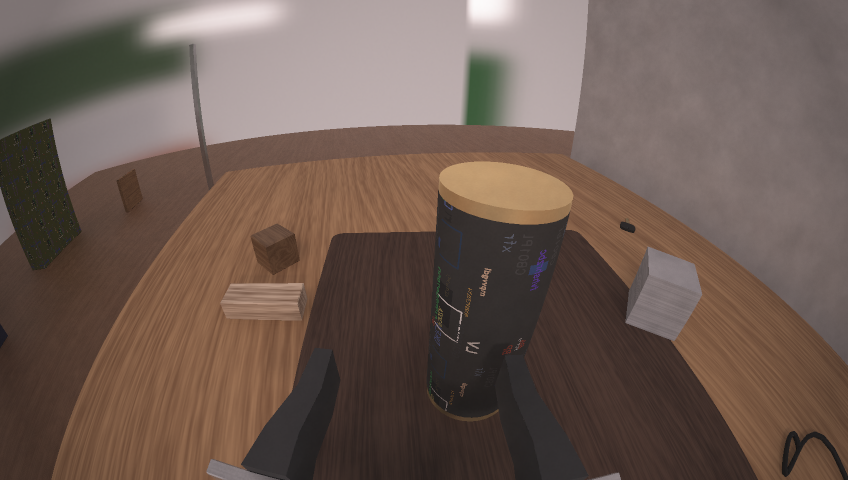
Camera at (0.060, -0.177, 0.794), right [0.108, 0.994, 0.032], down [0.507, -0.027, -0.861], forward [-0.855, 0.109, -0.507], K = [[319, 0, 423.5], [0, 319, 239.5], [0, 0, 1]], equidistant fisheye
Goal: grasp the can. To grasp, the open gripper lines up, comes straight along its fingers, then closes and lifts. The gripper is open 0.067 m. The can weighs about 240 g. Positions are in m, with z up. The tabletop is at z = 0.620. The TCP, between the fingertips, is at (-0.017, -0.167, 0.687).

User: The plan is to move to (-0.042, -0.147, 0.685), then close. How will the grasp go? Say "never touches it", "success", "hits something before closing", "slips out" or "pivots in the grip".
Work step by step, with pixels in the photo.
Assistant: Open fingertips: (384, 326) and (523, 328)
Their height above the table: 0.065 m
Way in: a finger hits the can at (532, 324).
Answer: hits something before closing

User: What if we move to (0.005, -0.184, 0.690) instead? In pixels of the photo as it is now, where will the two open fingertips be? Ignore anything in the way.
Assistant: (287, 406) and (473, 420)

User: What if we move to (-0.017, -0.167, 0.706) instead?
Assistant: (328, 335) and (509, 341)
